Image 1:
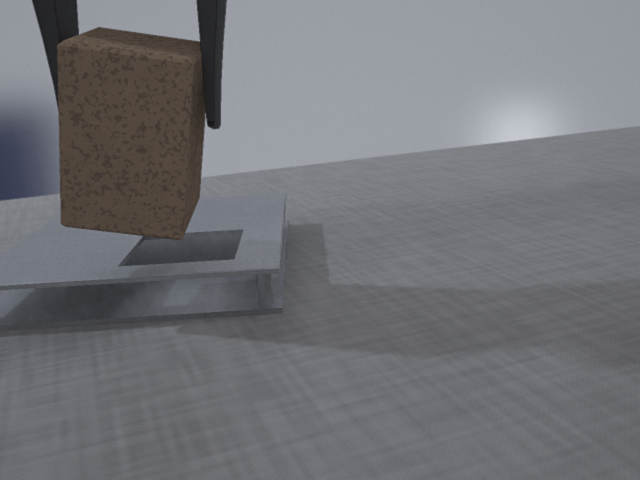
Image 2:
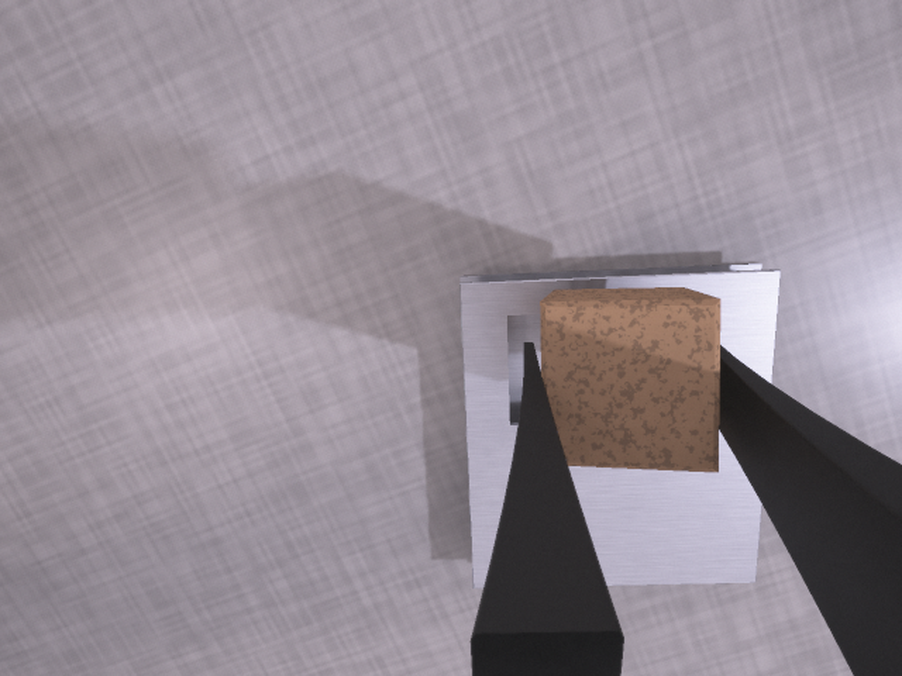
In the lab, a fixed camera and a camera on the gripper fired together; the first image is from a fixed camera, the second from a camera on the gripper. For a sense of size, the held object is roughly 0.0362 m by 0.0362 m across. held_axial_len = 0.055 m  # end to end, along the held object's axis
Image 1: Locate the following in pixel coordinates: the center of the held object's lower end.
[135, 213]
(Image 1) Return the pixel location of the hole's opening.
[185, 246]
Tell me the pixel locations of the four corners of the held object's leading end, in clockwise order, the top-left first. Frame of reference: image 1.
[97, 189], [195, 201], [179, 240], [66, 227]
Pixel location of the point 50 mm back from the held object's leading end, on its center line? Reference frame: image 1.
[140, 57]
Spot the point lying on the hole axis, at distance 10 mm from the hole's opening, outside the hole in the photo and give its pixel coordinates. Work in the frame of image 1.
[182, 218]
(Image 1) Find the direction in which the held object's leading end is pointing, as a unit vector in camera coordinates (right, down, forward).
[-0.14, 0.90, 0.40]
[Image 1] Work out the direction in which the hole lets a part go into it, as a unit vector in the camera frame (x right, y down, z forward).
[0.05, 0.96, 0.28]
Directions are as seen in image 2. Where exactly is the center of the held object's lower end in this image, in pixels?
[617, 349]
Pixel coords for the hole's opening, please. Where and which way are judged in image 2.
[566, 369]
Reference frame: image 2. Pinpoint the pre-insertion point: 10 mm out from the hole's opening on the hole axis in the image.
[571, 379]
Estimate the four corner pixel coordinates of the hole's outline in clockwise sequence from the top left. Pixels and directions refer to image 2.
[507, 315], [625, 310], [623, 421], [509, 425]
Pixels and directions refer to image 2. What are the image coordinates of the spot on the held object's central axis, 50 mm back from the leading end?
[626, 382]
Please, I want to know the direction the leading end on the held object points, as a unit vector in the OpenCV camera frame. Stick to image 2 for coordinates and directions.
[0.23, -0.11, 0.97]
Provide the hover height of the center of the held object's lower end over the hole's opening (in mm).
15.3 mm
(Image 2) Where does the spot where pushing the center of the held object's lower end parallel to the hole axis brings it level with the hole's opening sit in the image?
[606, 336]
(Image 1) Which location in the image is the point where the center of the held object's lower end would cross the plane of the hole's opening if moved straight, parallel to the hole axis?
[142, 257]
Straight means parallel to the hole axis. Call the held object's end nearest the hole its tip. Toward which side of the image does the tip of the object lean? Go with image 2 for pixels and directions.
Right
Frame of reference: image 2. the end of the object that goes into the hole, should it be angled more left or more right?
left
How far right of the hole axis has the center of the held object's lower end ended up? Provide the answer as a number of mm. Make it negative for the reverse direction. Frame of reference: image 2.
12.2
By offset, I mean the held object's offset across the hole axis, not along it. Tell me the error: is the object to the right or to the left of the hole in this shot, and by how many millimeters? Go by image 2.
To the right, 12.2 millimeters
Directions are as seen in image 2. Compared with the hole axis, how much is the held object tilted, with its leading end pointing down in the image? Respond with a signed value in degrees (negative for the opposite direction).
7
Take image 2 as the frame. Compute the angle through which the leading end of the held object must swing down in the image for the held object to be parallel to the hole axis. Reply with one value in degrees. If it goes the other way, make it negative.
-7
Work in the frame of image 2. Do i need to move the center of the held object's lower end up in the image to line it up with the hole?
No
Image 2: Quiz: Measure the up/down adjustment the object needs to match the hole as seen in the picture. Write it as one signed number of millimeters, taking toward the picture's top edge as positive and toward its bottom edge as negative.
-11.4 mm
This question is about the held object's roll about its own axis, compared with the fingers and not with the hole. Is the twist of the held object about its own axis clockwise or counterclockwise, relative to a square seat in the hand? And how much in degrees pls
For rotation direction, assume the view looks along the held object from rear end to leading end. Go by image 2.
Clockwise, 1°
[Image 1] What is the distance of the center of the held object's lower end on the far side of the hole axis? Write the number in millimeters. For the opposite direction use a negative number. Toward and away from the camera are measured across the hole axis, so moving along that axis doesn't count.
-7.7
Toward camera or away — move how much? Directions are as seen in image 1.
7.7 mm away from the camera.
